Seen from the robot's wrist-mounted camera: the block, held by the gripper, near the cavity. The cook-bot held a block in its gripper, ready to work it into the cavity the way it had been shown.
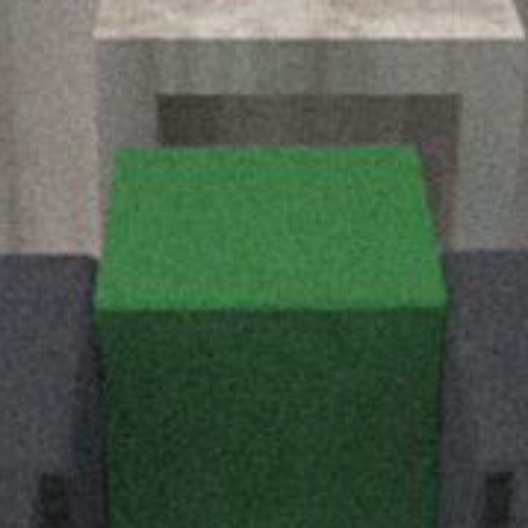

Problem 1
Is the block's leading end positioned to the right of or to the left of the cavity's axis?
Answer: Left

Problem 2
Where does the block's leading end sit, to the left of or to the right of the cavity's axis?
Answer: Left

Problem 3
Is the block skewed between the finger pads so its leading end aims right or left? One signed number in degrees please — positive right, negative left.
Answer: 0

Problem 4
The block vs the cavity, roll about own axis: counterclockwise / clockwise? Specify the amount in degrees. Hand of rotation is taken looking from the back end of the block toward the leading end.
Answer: Counterclockwise, 1°

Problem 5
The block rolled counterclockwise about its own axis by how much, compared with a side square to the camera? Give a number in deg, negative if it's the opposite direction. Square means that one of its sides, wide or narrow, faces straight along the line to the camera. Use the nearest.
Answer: -1
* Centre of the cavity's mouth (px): (306, 230)
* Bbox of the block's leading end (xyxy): [121, 147, 409, 396]
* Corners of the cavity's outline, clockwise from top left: (155, 93), (462, 94), (447, 359), (160, 358)
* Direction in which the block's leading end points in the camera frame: [0.01, -0.41, 0.91]
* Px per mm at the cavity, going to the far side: 9.0
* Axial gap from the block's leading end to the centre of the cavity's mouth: 9 mm
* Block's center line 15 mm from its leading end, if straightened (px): (267, 357)
